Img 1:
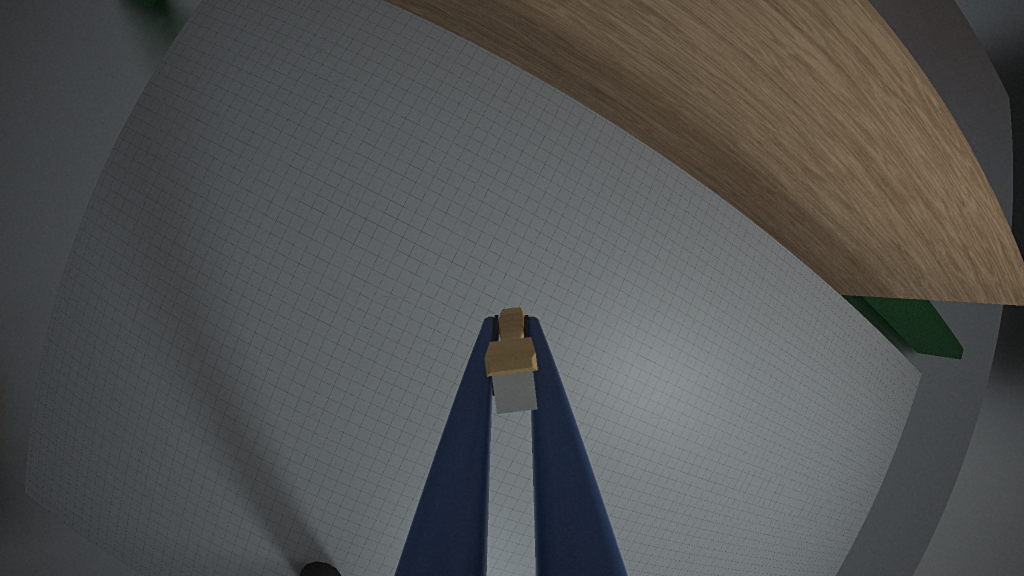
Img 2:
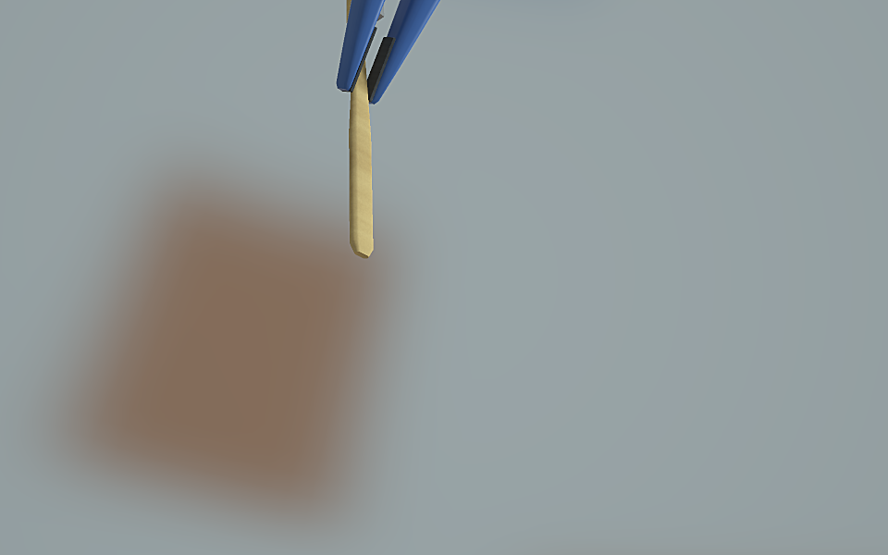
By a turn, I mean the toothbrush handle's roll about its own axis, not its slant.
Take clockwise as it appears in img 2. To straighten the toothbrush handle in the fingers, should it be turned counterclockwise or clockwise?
Counterclockwise
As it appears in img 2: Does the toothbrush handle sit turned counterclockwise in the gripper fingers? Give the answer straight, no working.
No
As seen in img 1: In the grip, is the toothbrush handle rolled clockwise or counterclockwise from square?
Counterclockwise
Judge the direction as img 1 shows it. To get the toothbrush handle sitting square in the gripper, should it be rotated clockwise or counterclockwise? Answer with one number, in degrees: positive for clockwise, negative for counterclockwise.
+7
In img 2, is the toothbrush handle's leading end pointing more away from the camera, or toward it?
Toward
